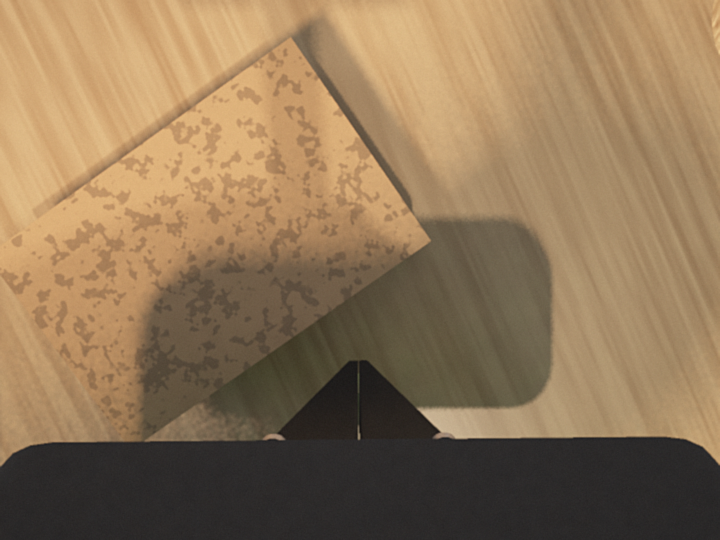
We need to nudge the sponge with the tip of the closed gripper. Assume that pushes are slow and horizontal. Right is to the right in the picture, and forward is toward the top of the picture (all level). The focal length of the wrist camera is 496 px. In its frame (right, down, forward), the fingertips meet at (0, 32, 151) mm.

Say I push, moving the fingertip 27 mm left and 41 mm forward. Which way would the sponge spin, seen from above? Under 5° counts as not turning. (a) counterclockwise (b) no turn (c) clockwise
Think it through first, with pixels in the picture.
The push goes from (358, 376) to (267, 241).
In the picture, it goes mostly up.
The center of mass is at (223, 247). Projected to the push's height, it's at (217, 248).
The push's line passes right of the center of mass.
Pushing up, right of the center of mass, turns it counterclockwise.
Answer: a
